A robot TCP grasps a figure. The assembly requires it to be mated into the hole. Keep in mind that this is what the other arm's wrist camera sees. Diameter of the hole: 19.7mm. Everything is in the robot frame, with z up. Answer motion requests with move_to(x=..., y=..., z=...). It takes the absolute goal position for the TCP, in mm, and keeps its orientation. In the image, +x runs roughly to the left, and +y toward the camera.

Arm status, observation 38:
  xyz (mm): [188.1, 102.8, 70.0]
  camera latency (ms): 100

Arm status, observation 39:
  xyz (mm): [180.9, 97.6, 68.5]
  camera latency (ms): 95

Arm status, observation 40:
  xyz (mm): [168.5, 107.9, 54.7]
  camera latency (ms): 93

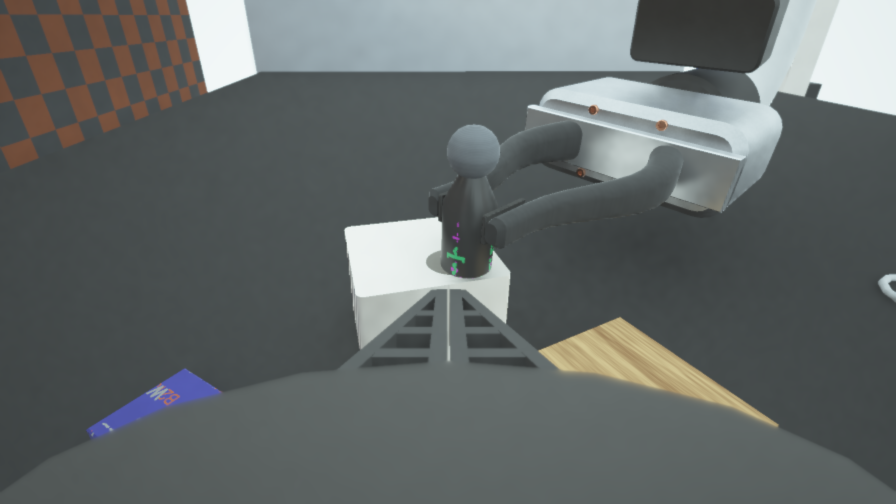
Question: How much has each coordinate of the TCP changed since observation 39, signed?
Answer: [-12.4, 10.3, -13.8]
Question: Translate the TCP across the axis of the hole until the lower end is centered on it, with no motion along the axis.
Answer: move_to(x=173.6, y=103.4, z=54.7)
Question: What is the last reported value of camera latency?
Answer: 93 ms
